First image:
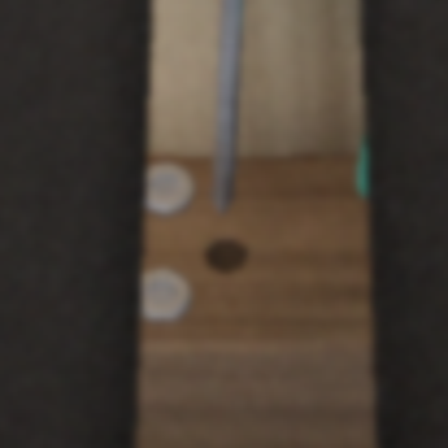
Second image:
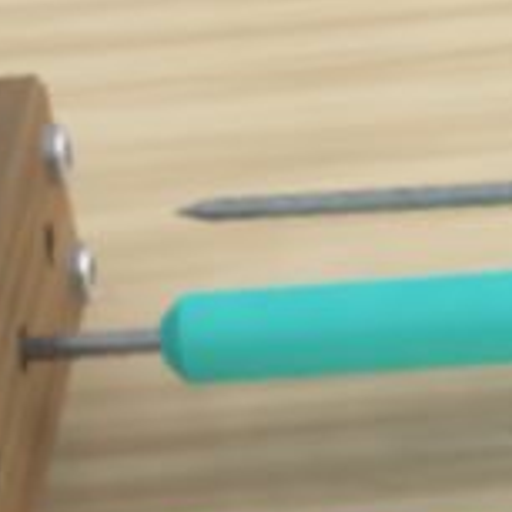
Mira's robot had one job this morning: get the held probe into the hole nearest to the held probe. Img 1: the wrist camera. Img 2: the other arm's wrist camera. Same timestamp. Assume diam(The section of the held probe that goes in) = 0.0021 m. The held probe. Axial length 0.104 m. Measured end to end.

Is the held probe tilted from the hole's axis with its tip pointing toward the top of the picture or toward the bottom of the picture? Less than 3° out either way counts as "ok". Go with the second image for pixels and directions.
ok
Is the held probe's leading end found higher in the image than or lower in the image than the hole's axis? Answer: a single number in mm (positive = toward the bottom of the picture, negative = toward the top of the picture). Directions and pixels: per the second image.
-2
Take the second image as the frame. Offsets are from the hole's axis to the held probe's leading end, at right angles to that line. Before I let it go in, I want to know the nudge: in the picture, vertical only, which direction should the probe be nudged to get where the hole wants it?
Down
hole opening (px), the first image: [225, 254]
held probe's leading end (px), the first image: [222, 214]
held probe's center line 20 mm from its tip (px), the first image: [227, 97]
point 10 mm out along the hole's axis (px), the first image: [224, 203]
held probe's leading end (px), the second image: [173, 212]
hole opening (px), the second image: [50, 243]
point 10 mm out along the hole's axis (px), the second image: [160, 235]
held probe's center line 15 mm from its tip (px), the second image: [340, 203]
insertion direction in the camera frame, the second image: [-0.99, 0.06, 0.09]
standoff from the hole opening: 12 mm
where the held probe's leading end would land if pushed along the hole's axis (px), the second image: [46, 221]
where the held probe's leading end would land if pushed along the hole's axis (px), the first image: [223, 272]
